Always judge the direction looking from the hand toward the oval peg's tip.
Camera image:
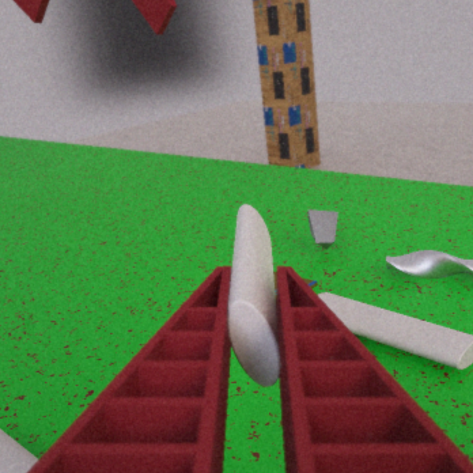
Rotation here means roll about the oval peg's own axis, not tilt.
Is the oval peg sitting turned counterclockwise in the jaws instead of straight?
yes
